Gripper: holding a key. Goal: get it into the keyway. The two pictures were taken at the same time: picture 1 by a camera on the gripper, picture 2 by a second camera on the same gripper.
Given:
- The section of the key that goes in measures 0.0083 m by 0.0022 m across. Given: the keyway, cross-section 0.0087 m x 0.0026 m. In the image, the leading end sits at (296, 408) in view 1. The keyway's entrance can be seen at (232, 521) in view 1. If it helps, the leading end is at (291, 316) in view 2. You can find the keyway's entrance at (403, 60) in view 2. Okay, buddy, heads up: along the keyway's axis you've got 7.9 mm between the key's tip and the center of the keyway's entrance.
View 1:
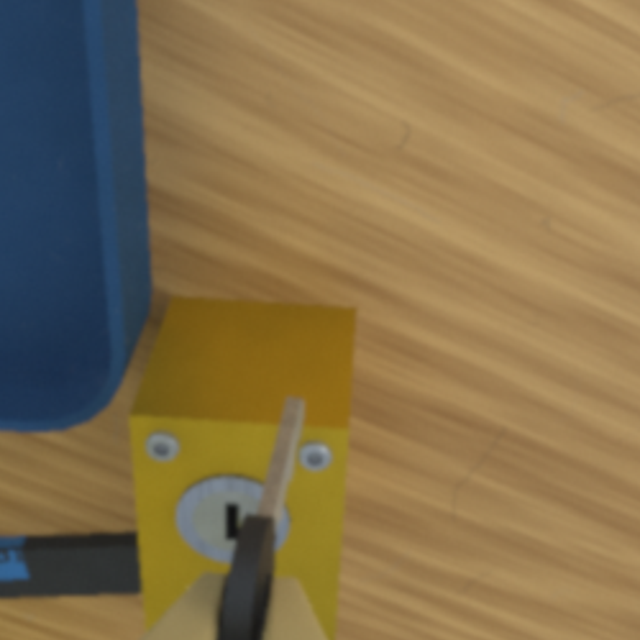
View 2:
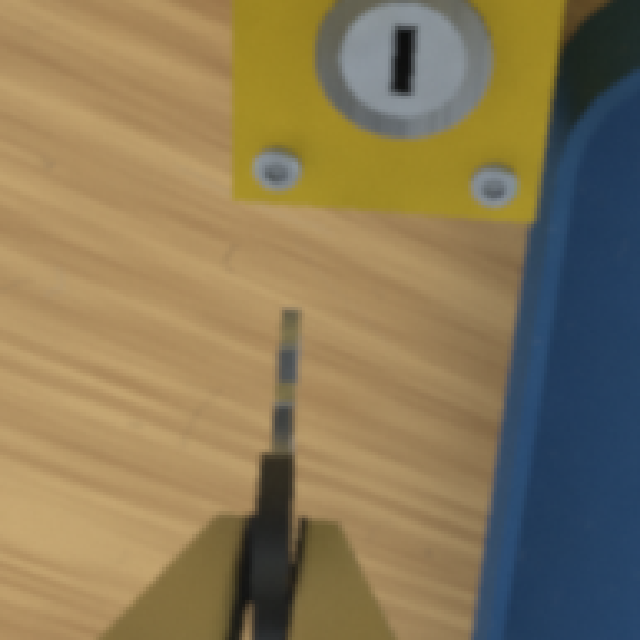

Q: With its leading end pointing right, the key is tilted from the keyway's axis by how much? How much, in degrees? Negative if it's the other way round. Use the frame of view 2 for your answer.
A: -4
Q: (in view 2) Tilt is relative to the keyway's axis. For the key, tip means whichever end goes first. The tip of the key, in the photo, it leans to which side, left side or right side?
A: left
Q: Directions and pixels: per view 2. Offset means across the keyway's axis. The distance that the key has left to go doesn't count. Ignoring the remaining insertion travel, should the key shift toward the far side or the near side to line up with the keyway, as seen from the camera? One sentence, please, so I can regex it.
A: It should shift toward the near side.
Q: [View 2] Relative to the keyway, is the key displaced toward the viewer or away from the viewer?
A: Away from the viewer
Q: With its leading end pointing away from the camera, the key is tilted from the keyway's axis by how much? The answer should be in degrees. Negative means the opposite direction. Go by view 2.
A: 1
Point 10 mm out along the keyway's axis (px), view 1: (224, 561)
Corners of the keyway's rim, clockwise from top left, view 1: (225, 502), (239, 503), (240, 540), (225, 539)
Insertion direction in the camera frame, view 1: [0.03, -0.54, 0.84]
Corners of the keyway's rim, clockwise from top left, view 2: (394, 24), (417, 26), (412, 95), (389, 94)
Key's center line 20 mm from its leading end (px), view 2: (283, 424)
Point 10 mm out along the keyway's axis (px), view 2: (399, 101)
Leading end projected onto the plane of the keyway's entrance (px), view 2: (298, 279)
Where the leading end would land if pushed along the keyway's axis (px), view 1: (300, 379)
